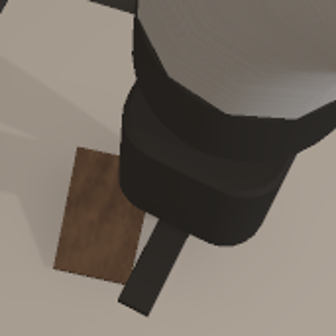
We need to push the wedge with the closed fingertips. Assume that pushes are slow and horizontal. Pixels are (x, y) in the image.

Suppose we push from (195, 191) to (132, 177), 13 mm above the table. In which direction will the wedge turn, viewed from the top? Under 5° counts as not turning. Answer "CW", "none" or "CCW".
CCW
